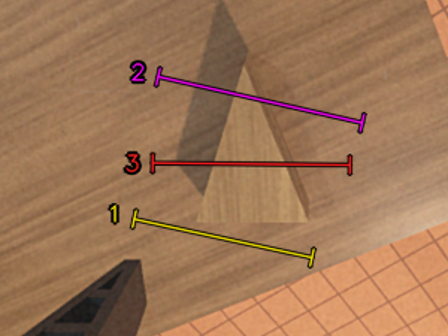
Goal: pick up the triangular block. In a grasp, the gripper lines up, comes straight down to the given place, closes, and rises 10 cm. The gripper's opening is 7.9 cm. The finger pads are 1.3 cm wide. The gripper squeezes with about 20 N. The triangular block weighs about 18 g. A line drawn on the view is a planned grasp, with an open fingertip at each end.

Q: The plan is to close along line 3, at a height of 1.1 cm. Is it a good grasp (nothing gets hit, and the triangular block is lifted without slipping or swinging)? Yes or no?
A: Yes
